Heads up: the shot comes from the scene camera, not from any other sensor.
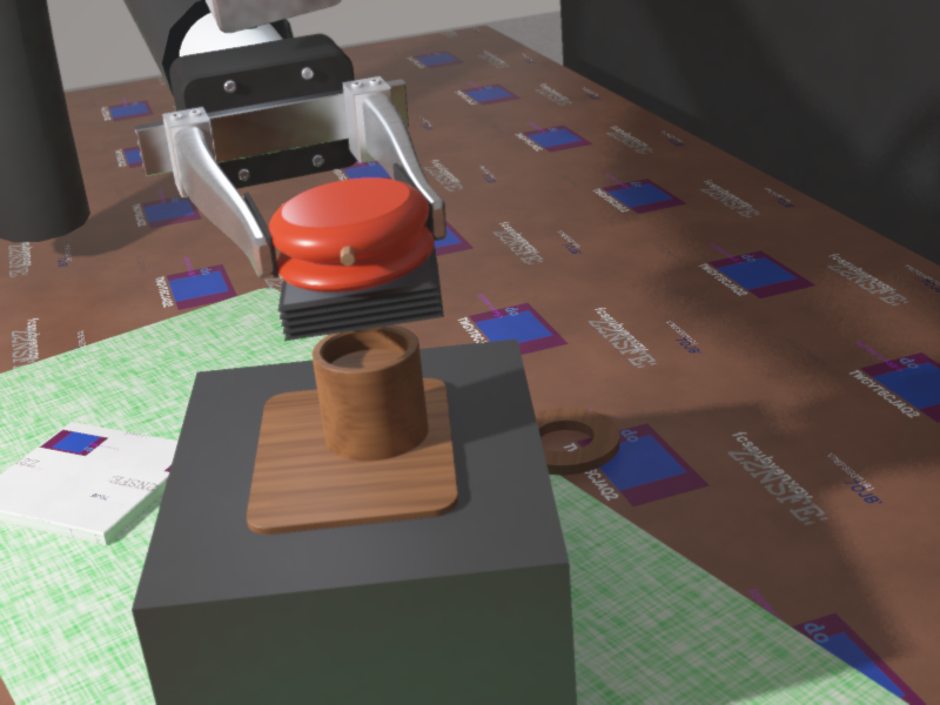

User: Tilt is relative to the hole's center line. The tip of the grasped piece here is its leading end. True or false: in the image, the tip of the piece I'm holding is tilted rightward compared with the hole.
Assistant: True
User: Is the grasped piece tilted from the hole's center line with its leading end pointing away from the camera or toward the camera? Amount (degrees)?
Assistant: away, 0.4 degrees
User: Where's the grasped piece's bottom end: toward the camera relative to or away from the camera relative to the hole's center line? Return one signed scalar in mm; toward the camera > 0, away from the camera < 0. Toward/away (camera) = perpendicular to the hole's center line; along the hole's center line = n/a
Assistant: -1.2
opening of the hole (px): (365, 346)
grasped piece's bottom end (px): (369, 323)
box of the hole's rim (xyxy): [322, 327, 408, 366]
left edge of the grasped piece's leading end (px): (348, 326)
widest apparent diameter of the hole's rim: 86 px
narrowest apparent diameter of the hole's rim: 38 px
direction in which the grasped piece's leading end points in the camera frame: [0.13, 0.88, 0.46]
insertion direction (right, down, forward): [0.08, 0.89, 0.45]
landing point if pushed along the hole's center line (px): (371, 344)
